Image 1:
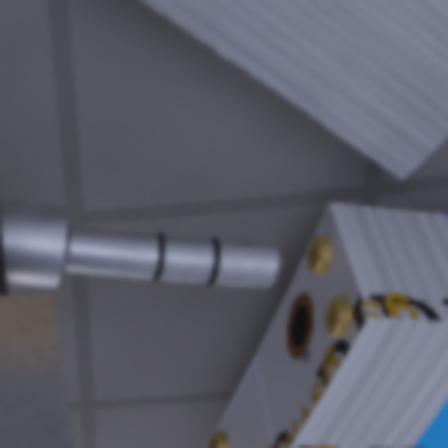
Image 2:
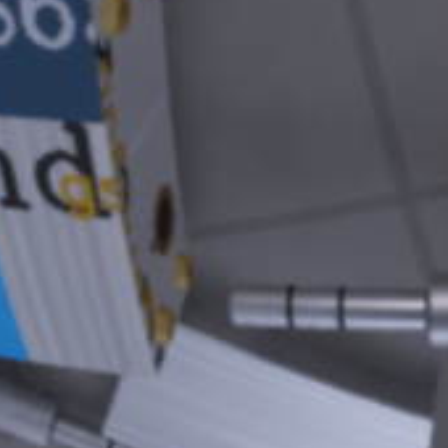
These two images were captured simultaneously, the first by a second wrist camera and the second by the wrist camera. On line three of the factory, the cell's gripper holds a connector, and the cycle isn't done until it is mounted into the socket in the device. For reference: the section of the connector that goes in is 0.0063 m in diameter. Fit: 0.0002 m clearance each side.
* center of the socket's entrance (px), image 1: (300, 325)
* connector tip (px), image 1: (276, 265)
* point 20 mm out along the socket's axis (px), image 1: (173, 313)
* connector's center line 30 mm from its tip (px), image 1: (60, 247)
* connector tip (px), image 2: (231, 303)
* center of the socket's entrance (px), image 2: (164, 220)
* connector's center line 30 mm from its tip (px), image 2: (431, 309)
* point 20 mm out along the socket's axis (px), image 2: (299, 229)
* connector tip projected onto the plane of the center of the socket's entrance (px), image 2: (173, 298)
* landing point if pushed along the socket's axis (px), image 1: (335, 271)

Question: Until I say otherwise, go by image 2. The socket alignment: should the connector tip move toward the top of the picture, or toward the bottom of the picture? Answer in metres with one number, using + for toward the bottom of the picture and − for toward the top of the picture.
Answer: -0.011

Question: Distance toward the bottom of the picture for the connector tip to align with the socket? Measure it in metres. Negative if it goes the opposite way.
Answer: -0.011

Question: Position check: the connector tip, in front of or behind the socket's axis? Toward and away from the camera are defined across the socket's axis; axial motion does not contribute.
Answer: behind

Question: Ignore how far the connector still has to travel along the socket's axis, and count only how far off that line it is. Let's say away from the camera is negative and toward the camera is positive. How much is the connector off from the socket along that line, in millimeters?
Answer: -7 mm

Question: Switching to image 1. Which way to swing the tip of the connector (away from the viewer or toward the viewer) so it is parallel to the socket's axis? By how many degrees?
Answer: away, 1°

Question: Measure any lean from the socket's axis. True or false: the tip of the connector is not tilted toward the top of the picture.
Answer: False

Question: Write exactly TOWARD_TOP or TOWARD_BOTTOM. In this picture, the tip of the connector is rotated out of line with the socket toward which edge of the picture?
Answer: TOWARD_TOP
